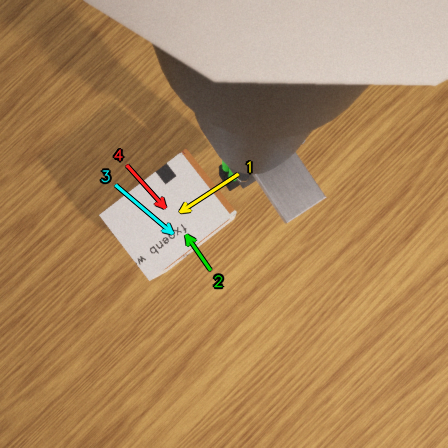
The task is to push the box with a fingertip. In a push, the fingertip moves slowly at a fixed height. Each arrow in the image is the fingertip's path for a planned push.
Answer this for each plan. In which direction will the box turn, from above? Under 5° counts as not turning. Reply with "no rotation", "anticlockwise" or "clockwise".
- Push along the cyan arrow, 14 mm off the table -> anticlockwise
